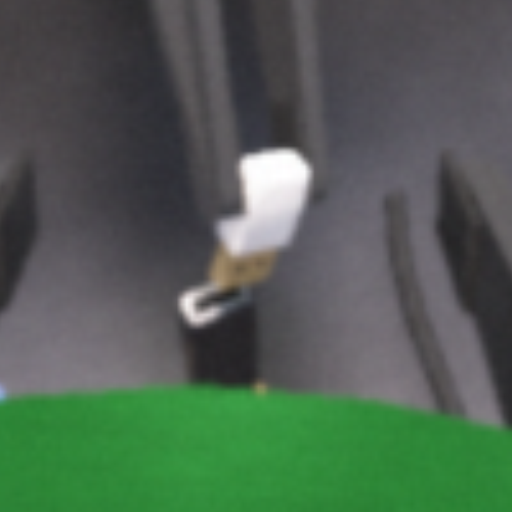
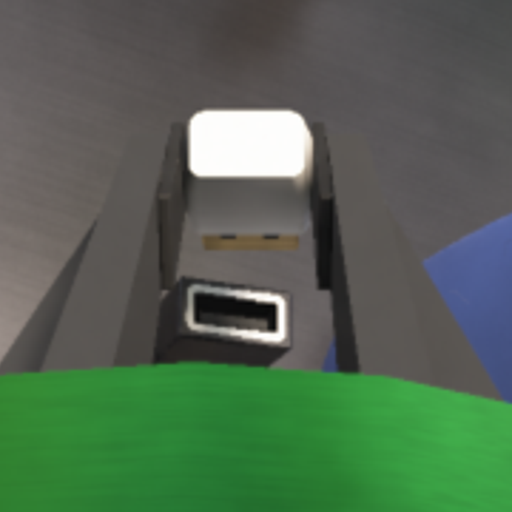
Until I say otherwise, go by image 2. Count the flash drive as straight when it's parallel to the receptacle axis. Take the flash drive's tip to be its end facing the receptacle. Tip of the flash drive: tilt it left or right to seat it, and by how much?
Left by 21°
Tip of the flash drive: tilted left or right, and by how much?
Right by 21°
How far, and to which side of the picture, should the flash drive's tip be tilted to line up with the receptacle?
21° to the left
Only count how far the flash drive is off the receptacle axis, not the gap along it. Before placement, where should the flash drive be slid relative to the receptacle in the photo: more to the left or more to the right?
It should be slid more to the right.
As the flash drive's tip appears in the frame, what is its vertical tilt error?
Tip tilted up
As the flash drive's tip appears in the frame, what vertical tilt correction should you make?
Tip tilted down
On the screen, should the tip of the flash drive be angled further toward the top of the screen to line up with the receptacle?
No
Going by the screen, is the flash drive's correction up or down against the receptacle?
The correction is down on the screen.
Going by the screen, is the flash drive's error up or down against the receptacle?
The error is up on the screen.
